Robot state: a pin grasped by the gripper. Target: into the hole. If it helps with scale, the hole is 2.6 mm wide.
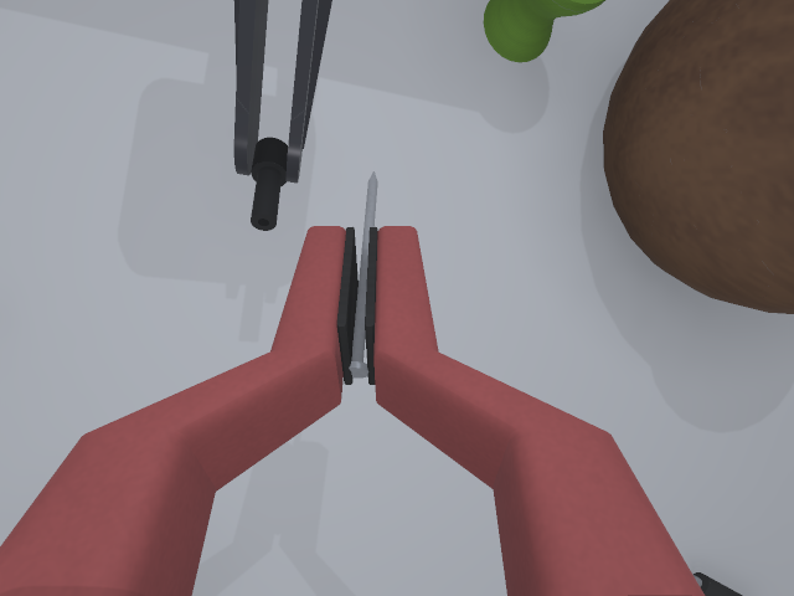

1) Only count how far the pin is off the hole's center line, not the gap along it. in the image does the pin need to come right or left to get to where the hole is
left

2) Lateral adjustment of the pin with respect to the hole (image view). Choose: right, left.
Left

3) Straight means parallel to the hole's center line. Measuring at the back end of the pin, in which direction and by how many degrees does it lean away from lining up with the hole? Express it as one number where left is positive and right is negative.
+5°

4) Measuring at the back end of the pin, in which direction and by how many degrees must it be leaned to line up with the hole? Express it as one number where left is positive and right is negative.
-5°

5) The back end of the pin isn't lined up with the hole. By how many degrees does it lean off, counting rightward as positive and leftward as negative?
-5°

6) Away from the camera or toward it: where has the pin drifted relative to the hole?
Toward it

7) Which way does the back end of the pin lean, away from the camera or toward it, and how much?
Away from the camera, 3 degrees.
